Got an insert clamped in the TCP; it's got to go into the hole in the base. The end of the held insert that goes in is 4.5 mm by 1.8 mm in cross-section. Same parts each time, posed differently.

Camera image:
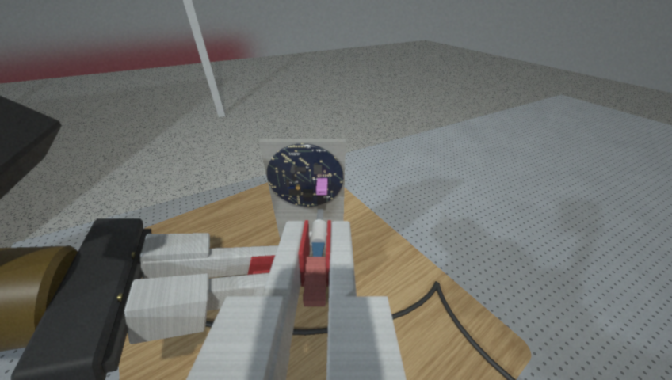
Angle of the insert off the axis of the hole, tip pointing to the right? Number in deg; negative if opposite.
0

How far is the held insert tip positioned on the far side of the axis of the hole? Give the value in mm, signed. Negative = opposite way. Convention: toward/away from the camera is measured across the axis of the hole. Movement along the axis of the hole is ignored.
0.0

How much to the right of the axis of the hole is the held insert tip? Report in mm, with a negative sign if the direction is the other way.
0.0
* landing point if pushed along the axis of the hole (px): (321, 192)

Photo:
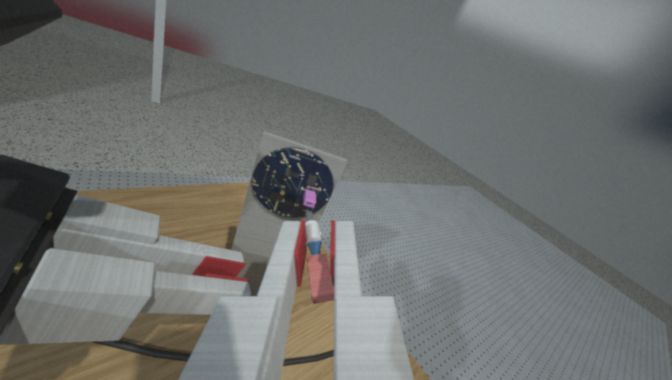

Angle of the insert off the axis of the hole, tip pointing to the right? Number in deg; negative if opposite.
-6

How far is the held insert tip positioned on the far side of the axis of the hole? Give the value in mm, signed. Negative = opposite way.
1.2

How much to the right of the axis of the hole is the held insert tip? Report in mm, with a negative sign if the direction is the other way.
-0.4
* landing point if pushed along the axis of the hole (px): (309, 205)
